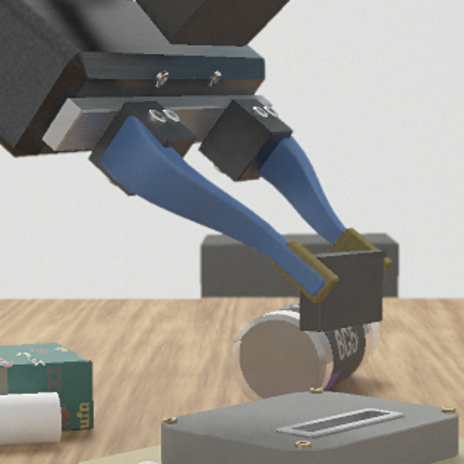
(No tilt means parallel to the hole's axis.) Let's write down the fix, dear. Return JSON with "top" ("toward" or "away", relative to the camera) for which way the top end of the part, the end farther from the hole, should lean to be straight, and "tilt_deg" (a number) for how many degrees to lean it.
{"top": "toward", "tilt_deg": 2}

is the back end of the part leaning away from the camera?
yes

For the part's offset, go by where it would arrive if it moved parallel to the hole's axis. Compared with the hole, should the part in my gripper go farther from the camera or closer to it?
It should go farther from the camera.

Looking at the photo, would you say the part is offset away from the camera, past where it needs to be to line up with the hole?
No

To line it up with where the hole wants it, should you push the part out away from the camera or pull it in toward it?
Push out
